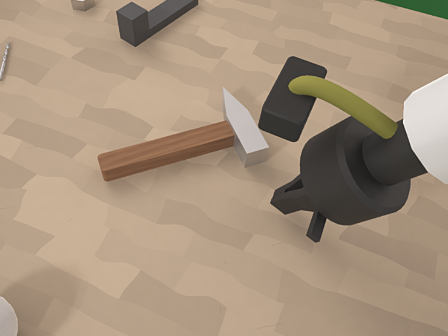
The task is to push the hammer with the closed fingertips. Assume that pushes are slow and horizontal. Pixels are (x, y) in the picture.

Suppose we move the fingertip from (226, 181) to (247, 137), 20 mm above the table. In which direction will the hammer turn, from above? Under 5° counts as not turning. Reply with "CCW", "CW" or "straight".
CCW
